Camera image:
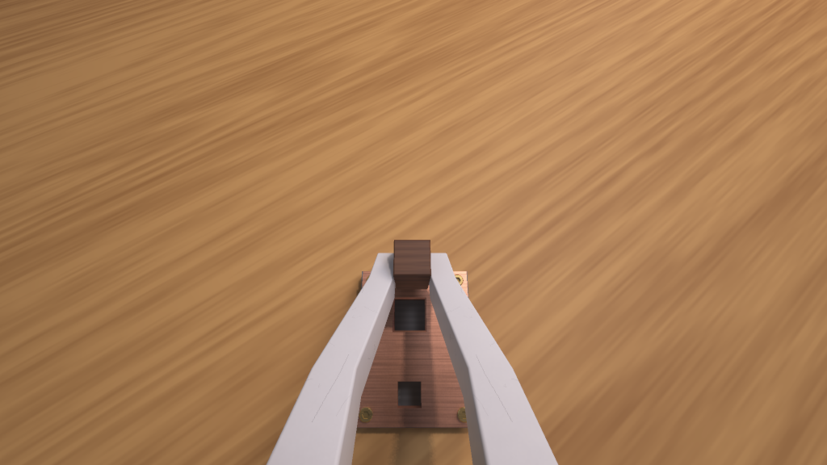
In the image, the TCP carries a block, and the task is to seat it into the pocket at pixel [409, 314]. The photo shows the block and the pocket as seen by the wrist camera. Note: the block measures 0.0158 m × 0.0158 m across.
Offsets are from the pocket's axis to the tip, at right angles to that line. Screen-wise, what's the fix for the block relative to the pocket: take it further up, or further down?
Take it further down on the screen.
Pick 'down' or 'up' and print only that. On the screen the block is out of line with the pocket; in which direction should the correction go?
down
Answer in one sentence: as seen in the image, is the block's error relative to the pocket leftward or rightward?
Its error is rightward.
